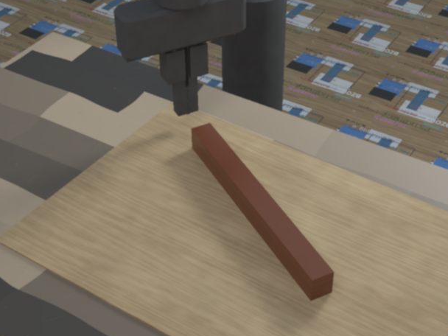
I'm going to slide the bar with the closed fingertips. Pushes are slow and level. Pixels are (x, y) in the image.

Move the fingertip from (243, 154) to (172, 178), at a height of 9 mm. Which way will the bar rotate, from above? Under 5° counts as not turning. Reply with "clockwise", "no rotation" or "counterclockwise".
counterclockwise
